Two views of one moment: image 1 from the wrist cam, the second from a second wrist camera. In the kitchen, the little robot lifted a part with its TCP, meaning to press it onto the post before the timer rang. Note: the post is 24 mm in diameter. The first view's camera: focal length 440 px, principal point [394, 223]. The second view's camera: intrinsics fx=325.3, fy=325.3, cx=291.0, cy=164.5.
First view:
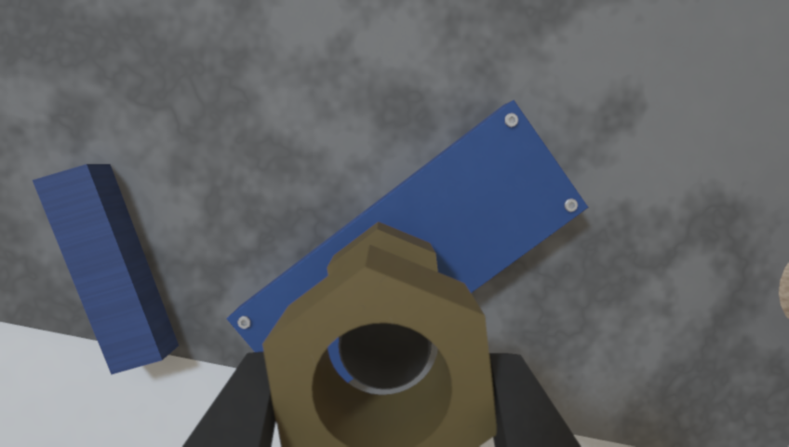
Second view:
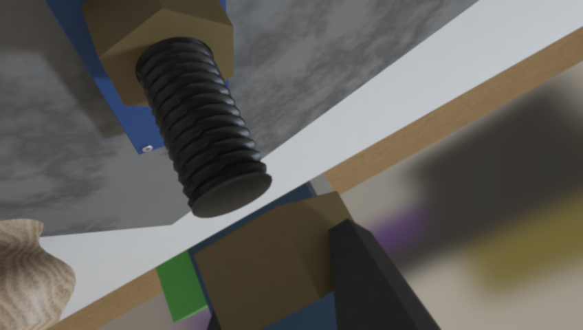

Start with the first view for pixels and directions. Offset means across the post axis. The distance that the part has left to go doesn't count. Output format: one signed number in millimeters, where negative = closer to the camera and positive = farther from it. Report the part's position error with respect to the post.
-6

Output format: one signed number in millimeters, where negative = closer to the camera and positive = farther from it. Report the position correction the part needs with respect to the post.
6
